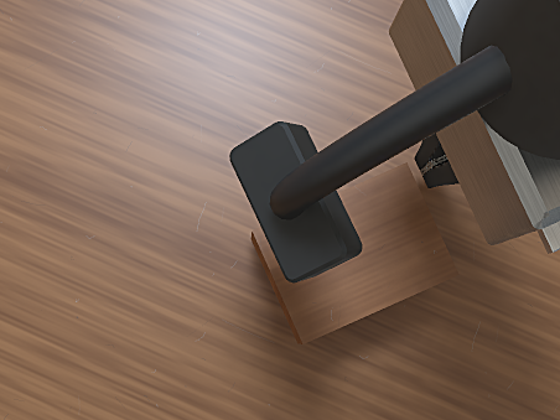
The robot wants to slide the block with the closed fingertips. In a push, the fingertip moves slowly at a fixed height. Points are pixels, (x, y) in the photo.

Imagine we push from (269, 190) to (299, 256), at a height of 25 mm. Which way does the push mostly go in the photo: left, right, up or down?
down

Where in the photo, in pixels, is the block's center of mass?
(350, 256)

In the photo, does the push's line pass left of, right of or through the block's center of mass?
Left of it

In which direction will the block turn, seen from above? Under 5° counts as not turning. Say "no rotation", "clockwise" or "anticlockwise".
anticlockwise
